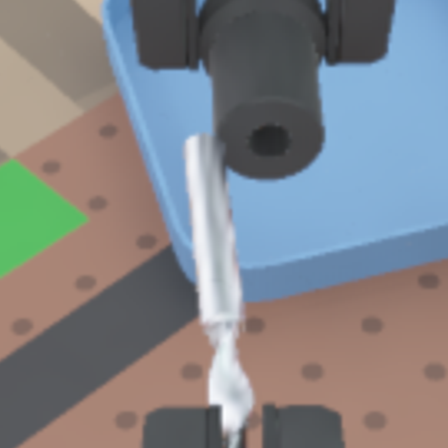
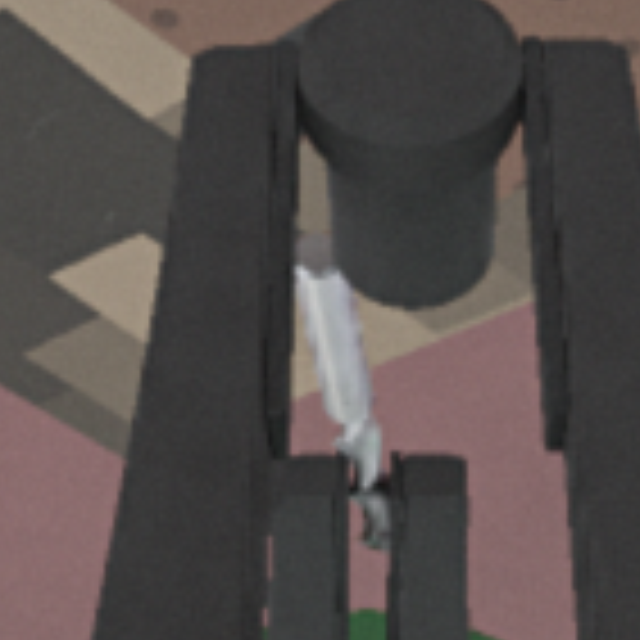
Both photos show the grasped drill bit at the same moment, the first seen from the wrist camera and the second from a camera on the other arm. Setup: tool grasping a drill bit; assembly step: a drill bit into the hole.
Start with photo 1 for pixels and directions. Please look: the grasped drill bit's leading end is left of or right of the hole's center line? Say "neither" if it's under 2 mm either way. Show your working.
Leading end at [203, 144], hole at [269, 142]
Gap along the axis ≈ 0.3 mm
Pushed straight in, it lands at [203, 142]
Its miss has a component of 66.1 px left
Scale that way ≈ 8.45 px/mm
Offset = 66.1 / 8.45 = 7.8 mm
Answer: left
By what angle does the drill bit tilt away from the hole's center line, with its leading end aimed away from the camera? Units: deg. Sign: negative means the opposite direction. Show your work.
If it were straight, the drill bit would be seen about 42° from end-on
It's seen about 47° from end-on
Its rear end leans 47 - 42 = 5° away from the camera, so its leading end points towards the camera
Answer: -5
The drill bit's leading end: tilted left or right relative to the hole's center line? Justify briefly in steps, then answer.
Leading end at [203, 144]
30 mm back along its center line: [226, 354]
If it were straight, that would be at [209, 342]
The difference has a component of 16.3 px right
At about 9.51 px/mm, that's 16.3 / 9.51 = 1.7 mm
Its rear end leans asin(1.7 / 30) = 3° that way, so its leading end points left
Answer: left
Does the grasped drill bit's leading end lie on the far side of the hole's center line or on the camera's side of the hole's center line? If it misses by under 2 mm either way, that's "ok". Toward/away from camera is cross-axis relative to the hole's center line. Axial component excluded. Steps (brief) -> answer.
Photo 1: leading end at [203, 144], hole at [269, 142]
Photo 2: leading end at [316, 252], hole at [413, 245]
Let g be the gap along the axis, d the offset away from photo 1's camera, and s the offset to the right in photo 1
s ≈ -7.8 mm
In photo 1 it looks -0.4 mm out along the axis: 0.67 g + 0.74 d + 0.03 s = -0.4
In photo 2 it looks 0.4 mm out along the axis: 0.59 g - 0.81 d + 0.03 s = 0.4
Solving: g = 0.3 mm, d = -0.5 mm
Answer: ok
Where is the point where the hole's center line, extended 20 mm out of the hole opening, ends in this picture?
[278, 267]
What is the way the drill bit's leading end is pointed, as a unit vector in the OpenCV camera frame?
[-0.09, -0.85, 0.53]
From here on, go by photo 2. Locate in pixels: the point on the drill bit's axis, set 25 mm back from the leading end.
[347, 393]
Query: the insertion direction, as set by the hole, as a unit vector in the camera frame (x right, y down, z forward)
[-0.01, -0.67, -0.74]
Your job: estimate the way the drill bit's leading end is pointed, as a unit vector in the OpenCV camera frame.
[-0.06, -0.61, -0.79]
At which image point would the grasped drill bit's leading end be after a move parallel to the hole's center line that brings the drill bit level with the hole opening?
[316, 249]
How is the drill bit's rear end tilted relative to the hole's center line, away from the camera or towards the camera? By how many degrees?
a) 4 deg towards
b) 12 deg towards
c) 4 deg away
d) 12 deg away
c
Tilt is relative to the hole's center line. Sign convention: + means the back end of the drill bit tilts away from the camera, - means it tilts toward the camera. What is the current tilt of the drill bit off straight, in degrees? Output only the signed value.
+4
